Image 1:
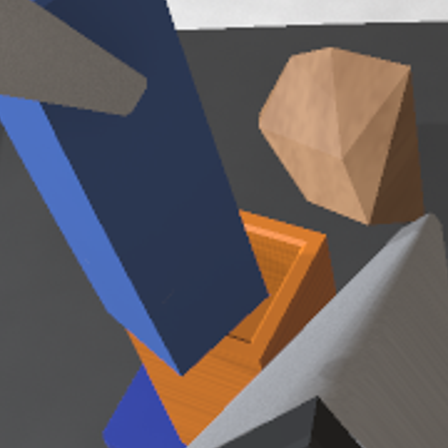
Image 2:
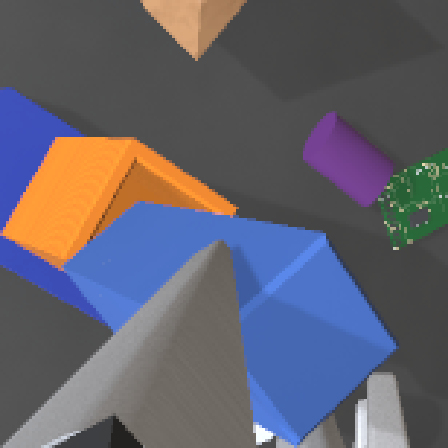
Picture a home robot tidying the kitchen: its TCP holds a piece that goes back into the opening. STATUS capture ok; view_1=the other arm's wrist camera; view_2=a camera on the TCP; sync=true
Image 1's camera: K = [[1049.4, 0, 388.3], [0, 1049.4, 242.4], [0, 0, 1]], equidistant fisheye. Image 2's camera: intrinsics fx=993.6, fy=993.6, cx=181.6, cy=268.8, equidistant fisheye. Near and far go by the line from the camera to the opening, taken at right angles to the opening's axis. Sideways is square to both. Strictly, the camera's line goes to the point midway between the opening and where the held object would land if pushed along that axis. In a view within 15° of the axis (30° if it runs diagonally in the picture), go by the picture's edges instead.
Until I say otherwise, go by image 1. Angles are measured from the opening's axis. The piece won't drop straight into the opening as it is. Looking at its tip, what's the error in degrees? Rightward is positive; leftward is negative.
+3°
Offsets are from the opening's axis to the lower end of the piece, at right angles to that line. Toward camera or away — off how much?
7.6 mm toward the camera.
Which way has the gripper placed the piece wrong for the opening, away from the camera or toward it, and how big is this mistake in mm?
Toward the camera, 7.6 mm.
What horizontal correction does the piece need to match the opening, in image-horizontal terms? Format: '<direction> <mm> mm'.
right 9.5 mm
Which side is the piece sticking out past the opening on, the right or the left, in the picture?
left
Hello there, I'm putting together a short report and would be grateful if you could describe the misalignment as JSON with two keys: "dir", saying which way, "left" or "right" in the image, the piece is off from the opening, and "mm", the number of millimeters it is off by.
{"dir": "left", "mm": 9.5}
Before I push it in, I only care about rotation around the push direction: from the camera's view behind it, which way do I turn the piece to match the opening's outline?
Counterclockwise
